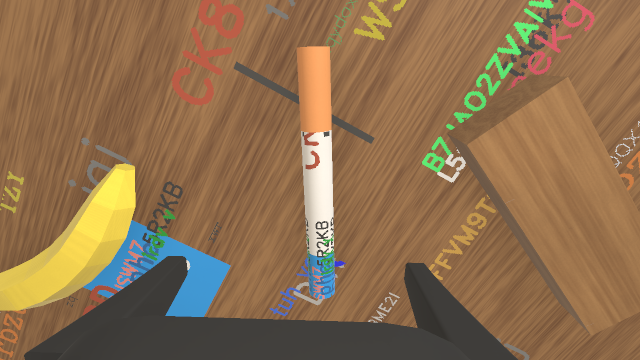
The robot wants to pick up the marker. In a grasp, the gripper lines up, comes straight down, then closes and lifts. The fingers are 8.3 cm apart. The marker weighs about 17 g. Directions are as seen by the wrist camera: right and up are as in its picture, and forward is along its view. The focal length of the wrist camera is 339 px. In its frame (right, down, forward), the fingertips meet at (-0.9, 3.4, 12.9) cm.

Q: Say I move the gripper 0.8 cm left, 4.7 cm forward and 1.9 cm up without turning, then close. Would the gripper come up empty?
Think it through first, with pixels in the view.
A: Open fingertips: (207, 205) and (367, 209)
Their height above the table: 2.3 cm
Way in: clear.
Between the pads: nothing. They close 0.6 cm short of it.
Answer: Yes.
